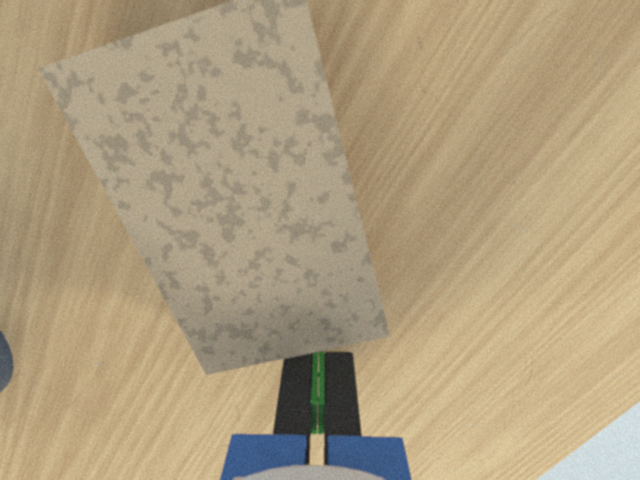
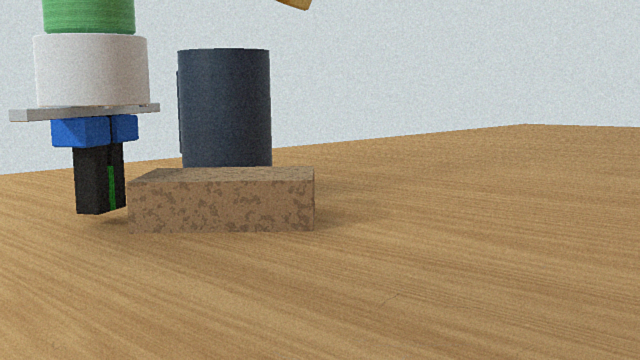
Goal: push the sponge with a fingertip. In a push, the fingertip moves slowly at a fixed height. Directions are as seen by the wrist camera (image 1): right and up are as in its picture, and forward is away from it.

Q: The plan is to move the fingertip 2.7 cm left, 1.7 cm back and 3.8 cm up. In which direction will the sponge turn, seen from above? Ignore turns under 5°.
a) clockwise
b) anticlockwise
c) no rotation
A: a

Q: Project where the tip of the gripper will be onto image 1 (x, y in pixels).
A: (239, 272)

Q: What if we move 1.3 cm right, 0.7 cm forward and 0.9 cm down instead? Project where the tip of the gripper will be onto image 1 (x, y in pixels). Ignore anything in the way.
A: (350, 380)

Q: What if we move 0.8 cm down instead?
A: (318, 384)
